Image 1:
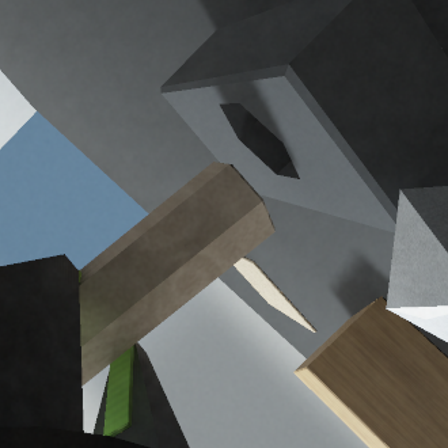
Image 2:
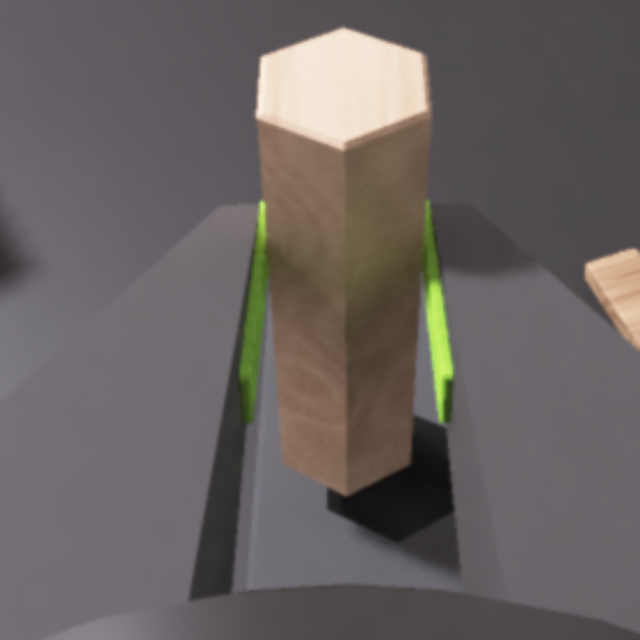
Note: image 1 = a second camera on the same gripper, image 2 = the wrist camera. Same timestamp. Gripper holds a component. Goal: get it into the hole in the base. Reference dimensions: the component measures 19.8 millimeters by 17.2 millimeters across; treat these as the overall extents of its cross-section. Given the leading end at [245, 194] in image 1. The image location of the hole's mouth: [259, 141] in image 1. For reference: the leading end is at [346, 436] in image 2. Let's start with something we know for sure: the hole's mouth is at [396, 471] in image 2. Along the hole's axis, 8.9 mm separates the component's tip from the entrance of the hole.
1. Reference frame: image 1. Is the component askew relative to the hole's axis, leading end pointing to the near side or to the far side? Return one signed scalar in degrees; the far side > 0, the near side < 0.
2
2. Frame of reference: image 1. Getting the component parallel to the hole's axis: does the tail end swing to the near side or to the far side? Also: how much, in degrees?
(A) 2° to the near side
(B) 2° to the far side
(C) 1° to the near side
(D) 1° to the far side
B
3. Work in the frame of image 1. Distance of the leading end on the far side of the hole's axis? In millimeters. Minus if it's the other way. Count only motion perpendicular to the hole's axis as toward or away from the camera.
2.2
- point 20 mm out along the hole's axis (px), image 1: [188, 211]
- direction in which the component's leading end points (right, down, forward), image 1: [0.78, -0.63, -0.04]
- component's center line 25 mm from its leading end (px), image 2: [345, 318]
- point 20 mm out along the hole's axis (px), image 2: [384, 386]
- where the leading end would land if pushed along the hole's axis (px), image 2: [353, 472]
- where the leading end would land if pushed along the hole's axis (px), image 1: [277, 163]
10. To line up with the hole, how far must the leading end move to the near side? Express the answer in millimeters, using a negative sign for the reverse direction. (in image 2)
1.1
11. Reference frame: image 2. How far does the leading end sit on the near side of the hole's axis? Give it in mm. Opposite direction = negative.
-1.1
